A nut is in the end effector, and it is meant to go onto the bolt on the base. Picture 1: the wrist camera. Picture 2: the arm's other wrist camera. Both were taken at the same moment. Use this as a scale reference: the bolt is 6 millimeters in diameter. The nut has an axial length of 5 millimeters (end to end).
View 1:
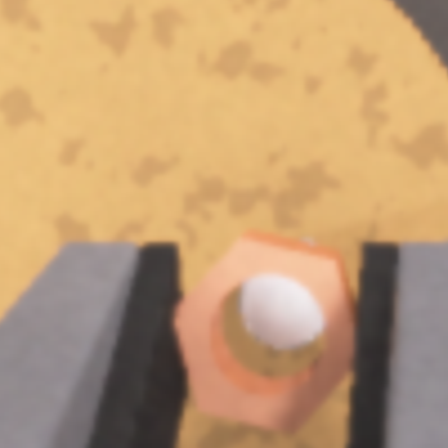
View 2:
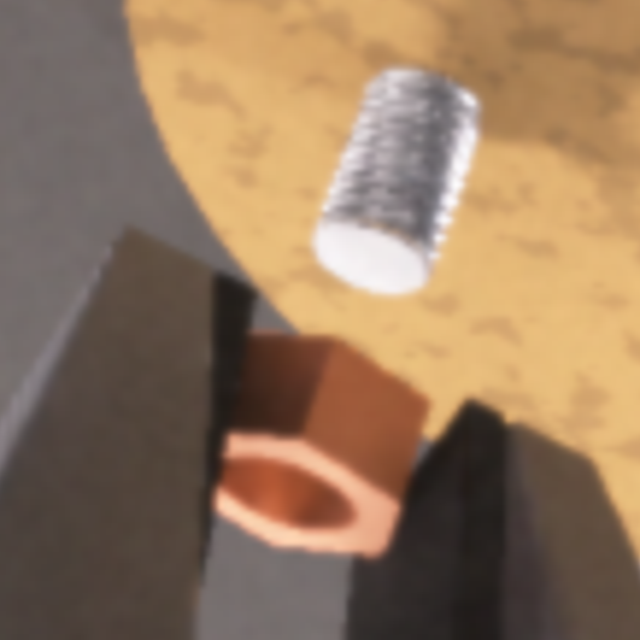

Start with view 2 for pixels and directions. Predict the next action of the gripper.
It's lined up and straight, so push it straight on.
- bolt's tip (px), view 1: (285, 302)
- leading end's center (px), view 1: (276, 320)
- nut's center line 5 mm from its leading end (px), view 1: (267, 335)
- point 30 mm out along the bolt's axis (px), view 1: (223, 401)
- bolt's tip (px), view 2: (370, 260)
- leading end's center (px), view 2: (323, 388)
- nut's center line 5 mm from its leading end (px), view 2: (286, 492)
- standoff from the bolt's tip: 6.8 mm
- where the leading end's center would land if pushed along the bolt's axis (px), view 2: (368, 258)
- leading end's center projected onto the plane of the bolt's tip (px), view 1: (286, 303)
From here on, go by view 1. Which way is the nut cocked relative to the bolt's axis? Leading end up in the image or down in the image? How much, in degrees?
0.0°
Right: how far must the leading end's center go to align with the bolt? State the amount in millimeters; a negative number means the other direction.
-0.1
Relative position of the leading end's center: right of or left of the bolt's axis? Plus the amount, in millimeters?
0.1 mm right
